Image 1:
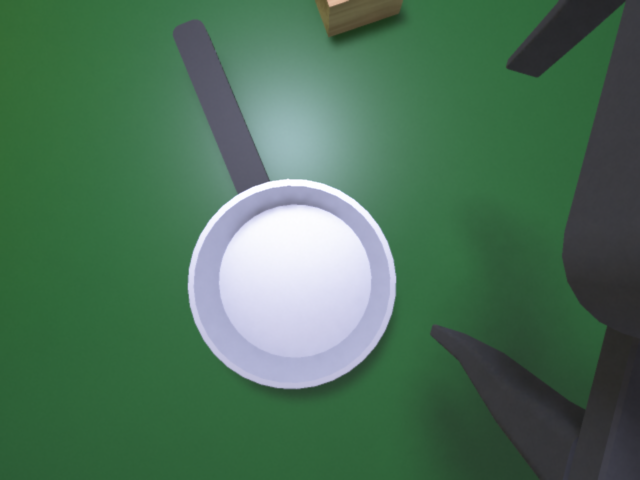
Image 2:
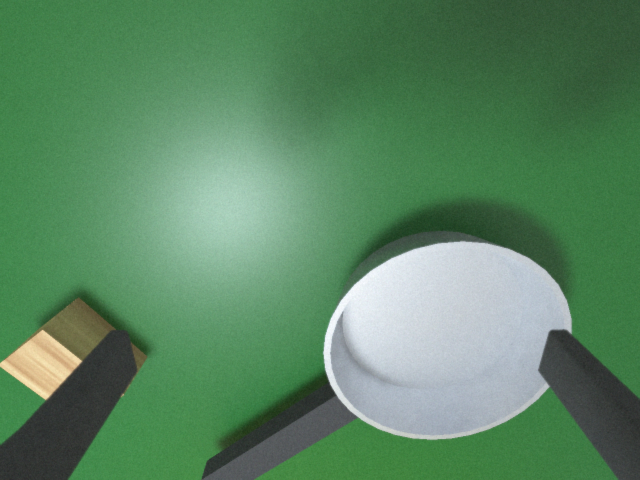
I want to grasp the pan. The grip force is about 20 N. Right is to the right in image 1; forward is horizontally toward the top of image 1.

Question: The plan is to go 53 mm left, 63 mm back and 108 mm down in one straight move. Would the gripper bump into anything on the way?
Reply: Yes
